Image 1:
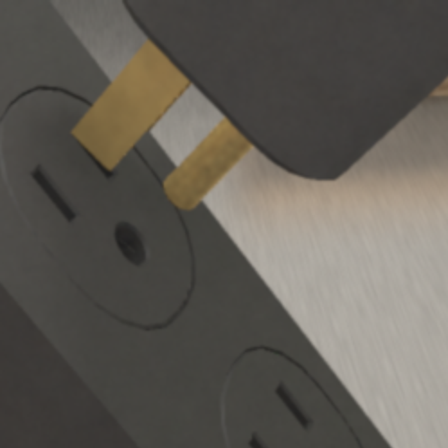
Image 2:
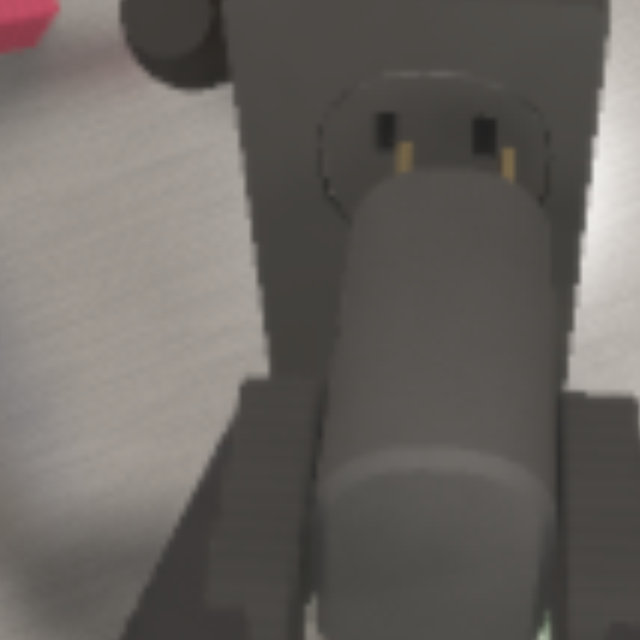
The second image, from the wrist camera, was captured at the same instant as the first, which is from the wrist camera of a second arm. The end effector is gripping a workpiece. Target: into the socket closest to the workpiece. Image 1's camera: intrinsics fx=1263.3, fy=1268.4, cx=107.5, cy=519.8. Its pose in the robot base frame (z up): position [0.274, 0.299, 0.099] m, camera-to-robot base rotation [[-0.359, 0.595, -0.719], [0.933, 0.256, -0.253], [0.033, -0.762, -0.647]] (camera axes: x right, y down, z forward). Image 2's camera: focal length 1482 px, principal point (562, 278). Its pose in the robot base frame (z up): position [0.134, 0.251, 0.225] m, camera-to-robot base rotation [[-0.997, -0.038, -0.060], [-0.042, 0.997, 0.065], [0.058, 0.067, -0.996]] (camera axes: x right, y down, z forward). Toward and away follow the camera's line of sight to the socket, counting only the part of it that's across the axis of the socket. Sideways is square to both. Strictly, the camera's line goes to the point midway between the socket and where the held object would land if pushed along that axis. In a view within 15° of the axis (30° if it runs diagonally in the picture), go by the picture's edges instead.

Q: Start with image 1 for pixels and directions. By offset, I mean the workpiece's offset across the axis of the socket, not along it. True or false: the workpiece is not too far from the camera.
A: False
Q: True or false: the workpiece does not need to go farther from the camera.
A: True
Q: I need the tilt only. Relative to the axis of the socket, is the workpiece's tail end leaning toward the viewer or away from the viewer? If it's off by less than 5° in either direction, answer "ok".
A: ok
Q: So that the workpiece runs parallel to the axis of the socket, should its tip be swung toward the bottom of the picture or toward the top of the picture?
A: up
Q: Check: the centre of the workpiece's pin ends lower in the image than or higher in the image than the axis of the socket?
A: higher
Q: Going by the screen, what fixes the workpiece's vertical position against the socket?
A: Bring it lower
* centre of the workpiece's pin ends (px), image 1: (142, 162)
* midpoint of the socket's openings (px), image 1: (102, 206)
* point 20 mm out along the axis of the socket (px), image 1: (223, 116)
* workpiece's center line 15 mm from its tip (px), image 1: (220, 75)
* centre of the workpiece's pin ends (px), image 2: (453, 195)
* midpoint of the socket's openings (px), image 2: (435, 164)
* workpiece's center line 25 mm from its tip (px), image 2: (446, 323)
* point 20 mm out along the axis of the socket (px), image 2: (428, 278)
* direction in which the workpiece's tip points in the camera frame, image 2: [-0.02, -0.64, 0.77]
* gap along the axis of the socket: 7 mm
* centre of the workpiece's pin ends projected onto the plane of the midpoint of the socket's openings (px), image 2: (455, 159)
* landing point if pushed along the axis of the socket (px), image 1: (104, 190)
